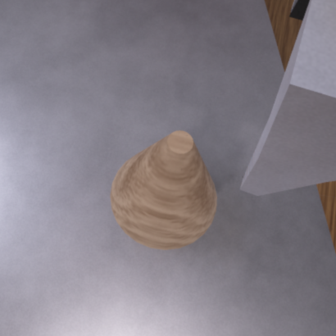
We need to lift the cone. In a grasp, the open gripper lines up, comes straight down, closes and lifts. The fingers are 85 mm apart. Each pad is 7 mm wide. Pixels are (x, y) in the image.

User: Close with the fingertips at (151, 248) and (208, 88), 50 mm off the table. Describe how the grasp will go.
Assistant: It's held firmly, and lifts cleanly.
